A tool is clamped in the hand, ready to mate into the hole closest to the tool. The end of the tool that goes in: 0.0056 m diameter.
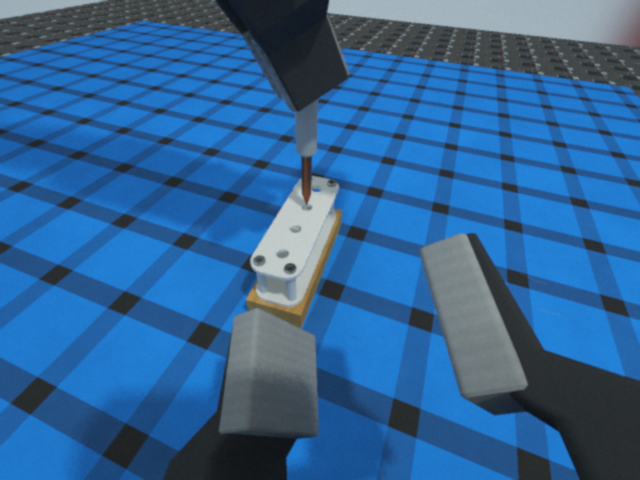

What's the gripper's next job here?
It's lined up and straight, so push it straight in.
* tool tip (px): (306,204)
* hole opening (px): (306,207)
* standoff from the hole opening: 1.8 mm
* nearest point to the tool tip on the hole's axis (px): (306,204)
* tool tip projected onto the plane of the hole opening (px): (306,207)
